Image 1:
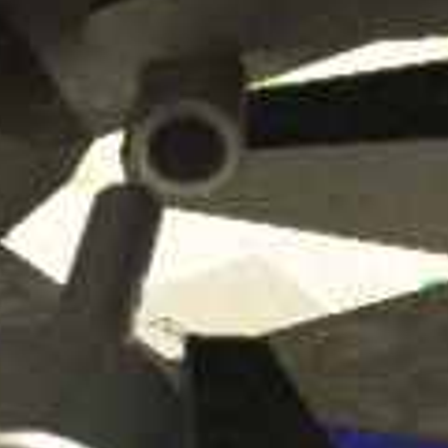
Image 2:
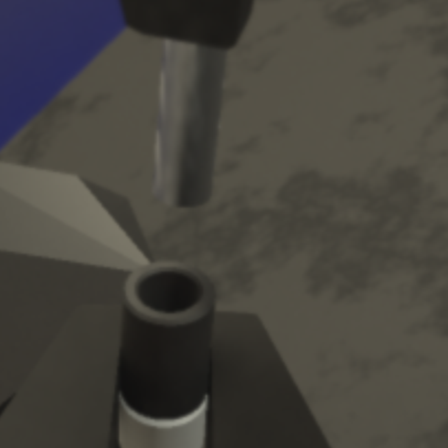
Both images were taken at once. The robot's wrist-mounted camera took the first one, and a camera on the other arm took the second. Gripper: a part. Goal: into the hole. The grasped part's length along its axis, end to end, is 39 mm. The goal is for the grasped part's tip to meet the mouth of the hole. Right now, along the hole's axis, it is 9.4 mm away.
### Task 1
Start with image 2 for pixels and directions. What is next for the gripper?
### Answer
Swing the part's tail end 5° toward the camera, pivoting on its tip. Move the part 0.8 mm left and 4.5 mm toward the camera. Then slide it straight in.
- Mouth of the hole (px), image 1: (187, 152)
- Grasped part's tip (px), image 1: (127, 212)
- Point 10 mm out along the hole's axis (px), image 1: (183, 217)
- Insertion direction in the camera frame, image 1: [0.05, -0.49, 0.87]
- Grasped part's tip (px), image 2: (182, 191)
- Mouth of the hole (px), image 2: (168, 289)
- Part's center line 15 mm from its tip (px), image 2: (194, 56)
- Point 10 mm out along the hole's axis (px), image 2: (172, 213)
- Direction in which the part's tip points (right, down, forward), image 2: [-0.09, 0.85, 0.52]
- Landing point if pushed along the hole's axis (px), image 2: (178, 262)
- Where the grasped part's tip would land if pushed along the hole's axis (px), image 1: (133, 151)
